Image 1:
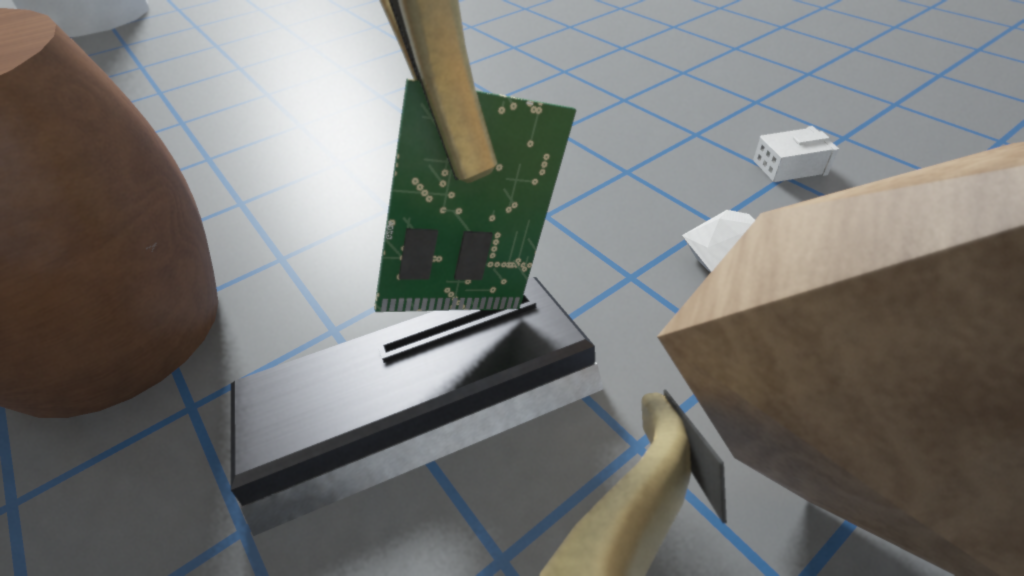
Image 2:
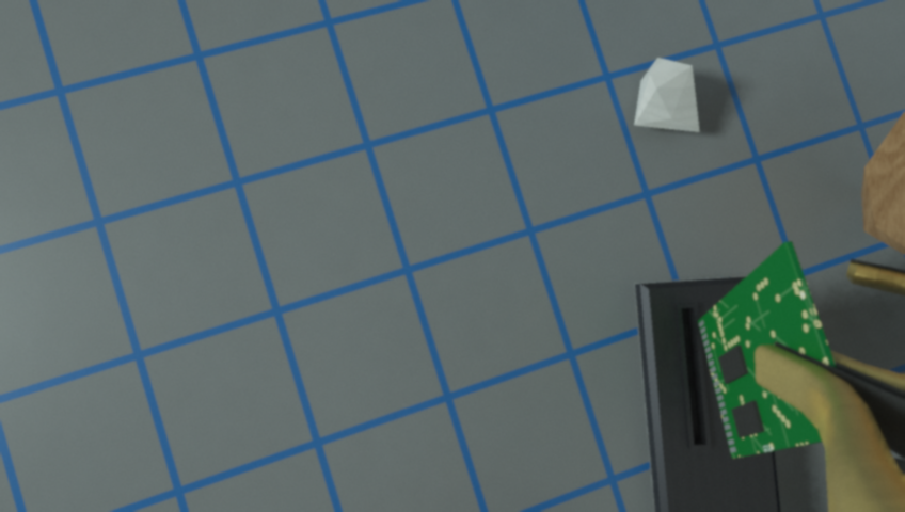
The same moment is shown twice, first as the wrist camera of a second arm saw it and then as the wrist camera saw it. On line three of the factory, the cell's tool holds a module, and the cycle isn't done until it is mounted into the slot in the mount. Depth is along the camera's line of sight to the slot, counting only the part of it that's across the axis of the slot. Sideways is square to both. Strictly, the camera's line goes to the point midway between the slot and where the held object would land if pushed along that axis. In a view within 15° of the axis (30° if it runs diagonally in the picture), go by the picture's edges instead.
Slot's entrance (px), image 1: (458, 322)
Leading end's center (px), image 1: (450, 309)
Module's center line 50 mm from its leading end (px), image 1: (492, 117)
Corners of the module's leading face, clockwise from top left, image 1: (374, 309), (516, 306), (519, 309), (375, 312)
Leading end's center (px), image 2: (716, 385)
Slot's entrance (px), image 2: (693, 375)
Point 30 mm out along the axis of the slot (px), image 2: (740, 396)
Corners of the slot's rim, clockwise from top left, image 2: (681, 308), (693, 307), (706, 444), (694, 445)
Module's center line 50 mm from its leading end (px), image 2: (806, 337)
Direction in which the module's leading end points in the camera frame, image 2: [0.08, 0.42, 0.90]
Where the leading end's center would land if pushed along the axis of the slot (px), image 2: (705, 380)
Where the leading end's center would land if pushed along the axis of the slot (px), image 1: (456, 331)
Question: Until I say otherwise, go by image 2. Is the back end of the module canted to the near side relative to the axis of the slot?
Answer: Yes
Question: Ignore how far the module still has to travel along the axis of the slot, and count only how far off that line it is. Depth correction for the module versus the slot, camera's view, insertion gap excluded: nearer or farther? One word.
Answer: nearer
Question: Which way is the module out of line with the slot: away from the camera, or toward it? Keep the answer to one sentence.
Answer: It is out of line away from the camera.
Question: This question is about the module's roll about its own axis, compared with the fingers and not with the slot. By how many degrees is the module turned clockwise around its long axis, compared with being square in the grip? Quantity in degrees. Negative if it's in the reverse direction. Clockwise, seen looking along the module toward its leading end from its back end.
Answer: -0.2
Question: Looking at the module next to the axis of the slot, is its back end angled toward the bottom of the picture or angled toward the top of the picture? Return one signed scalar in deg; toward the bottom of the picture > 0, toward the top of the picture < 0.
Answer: -19.4
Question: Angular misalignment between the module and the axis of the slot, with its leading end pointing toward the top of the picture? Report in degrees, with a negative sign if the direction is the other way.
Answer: -19.4
